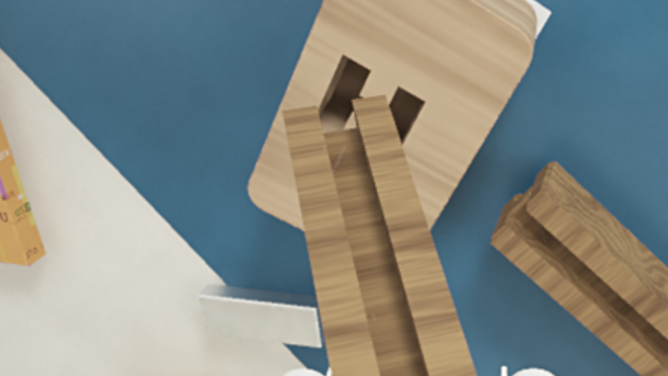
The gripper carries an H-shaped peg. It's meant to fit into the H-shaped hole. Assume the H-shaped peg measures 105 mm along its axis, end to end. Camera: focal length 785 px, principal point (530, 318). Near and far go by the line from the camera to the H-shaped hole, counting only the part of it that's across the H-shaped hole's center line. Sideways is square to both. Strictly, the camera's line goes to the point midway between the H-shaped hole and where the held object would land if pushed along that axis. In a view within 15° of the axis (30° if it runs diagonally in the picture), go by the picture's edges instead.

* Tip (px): (341, 140)
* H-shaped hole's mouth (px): (366, 115)
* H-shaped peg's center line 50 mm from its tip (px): (378, 284)
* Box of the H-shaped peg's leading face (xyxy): [289, 96, 388, 182]
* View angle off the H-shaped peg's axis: 38°
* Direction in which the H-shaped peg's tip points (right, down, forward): [-0.30, -0.75, 0.59]
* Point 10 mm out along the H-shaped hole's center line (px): (358, 129)
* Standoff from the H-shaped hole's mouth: 25 mm
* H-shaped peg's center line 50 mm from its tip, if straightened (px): (279, 245)
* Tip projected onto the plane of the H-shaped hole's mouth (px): (364, 103)

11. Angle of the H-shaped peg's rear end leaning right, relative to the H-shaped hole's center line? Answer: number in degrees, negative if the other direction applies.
+25

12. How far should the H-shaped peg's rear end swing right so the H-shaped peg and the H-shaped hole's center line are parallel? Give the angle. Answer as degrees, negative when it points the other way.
-25

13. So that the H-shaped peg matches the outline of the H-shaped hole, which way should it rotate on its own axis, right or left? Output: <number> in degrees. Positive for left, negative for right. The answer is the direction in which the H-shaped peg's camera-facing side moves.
-31

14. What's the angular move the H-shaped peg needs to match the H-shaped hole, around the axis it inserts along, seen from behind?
31 degrees clockwise

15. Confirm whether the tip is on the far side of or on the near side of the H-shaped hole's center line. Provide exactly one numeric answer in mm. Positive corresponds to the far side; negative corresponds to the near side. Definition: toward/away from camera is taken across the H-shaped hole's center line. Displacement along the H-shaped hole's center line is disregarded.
-3

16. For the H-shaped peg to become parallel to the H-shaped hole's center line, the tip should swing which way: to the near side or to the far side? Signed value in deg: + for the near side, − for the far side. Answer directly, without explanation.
0

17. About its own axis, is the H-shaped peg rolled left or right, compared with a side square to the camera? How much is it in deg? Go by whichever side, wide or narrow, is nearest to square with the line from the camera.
Right, 3°
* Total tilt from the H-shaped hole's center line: 25°
